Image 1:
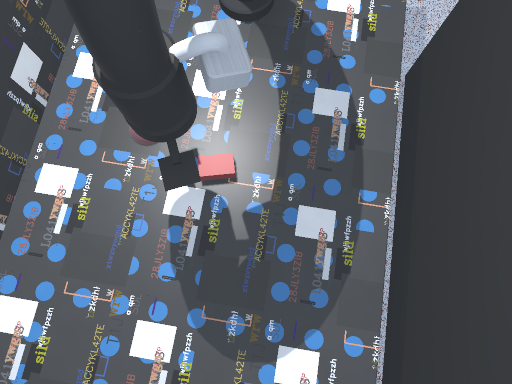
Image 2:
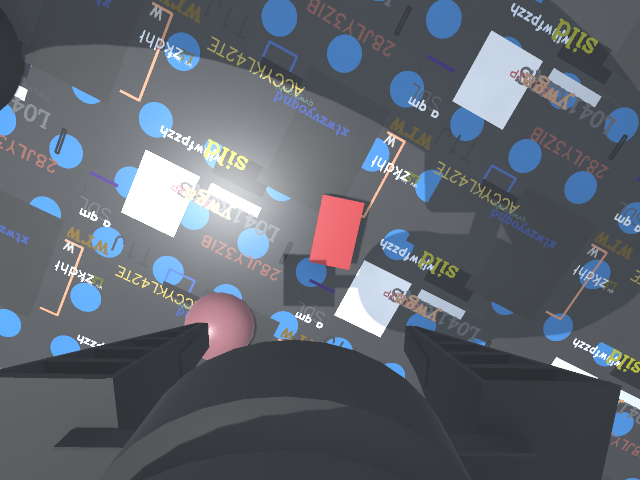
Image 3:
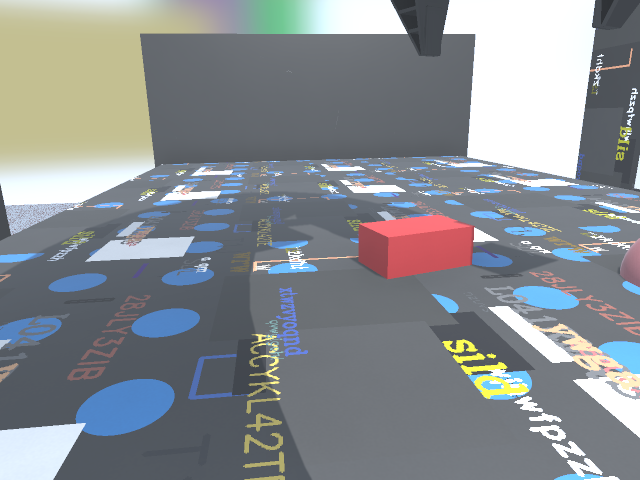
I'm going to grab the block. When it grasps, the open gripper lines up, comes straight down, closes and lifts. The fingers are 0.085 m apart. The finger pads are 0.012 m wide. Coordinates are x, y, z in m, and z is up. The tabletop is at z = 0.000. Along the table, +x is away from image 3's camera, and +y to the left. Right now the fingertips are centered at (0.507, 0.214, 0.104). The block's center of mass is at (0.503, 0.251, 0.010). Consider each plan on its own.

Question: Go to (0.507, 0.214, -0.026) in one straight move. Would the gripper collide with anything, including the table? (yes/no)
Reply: yes

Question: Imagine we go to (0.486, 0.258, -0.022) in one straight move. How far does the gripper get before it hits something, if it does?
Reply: About 0.112 m

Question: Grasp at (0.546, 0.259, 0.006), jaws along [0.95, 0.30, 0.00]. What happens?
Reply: A finger hits the block on the way in.

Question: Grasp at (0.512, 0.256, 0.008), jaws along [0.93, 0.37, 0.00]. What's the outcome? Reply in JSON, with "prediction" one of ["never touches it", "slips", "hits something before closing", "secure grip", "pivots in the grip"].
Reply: {"prediction": "secure grip"}

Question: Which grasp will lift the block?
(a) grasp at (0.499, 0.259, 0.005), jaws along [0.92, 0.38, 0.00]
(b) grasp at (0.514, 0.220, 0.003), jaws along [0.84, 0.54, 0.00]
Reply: (a)

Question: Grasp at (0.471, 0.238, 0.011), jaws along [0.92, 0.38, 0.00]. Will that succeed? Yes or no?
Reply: No

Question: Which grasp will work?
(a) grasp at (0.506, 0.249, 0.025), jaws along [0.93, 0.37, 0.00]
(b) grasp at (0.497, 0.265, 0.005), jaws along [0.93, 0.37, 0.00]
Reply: (b)

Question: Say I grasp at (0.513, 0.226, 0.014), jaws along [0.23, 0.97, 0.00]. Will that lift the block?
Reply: No

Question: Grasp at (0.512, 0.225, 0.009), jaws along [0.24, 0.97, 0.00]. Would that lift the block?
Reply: No.

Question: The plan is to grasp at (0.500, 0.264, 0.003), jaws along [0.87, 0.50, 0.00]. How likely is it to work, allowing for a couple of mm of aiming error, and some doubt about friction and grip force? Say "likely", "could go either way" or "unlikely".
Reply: likely
